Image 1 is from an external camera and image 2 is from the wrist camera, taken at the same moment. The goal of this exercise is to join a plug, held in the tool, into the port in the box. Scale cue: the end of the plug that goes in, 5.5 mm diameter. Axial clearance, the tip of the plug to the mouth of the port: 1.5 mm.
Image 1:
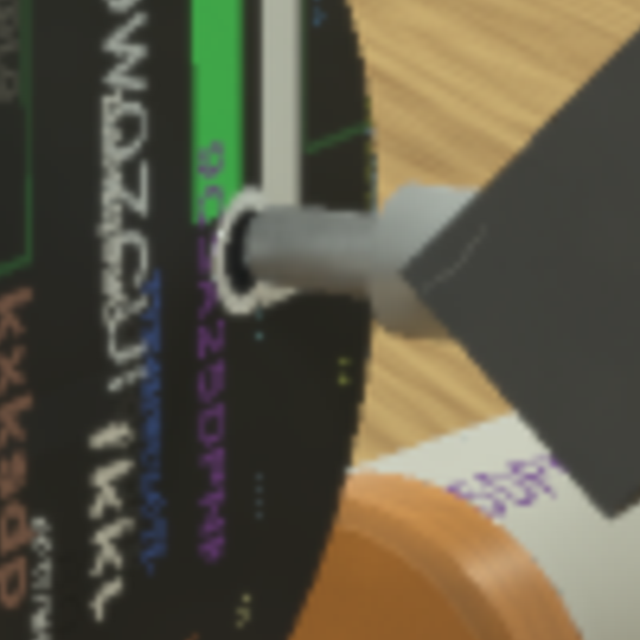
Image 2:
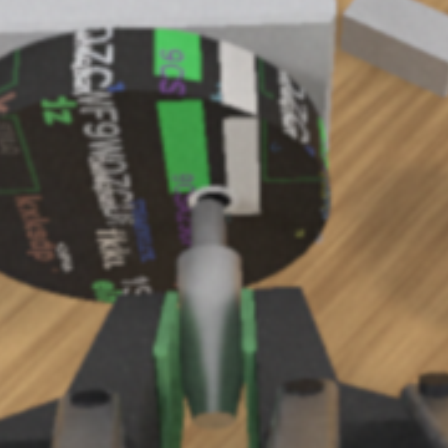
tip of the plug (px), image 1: [256, 243]
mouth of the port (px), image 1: [245, 251]
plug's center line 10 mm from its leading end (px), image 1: [389, 258]
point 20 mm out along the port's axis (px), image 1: [512, 282]
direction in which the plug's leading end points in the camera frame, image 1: [-0.86, -0.16, 0.48]
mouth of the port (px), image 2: [213, 201]
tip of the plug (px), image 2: [207, 205]
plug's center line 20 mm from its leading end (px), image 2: [210, 309]
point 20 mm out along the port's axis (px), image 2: [217, 304]
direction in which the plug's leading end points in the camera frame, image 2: [-0.07, -0.87, 0.48]
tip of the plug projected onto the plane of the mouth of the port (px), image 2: [207, 198]
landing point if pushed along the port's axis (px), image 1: [237, 241]
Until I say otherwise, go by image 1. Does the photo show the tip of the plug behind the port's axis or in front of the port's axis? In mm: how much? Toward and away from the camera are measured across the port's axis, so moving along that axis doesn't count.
1 mm in front
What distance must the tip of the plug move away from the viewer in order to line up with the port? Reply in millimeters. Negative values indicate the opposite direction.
1
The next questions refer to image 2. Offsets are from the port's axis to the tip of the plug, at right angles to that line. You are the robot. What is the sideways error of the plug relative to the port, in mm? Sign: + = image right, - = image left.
-1 mm
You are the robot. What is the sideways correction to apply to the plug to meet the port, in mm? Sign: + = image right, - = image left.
+1 mm
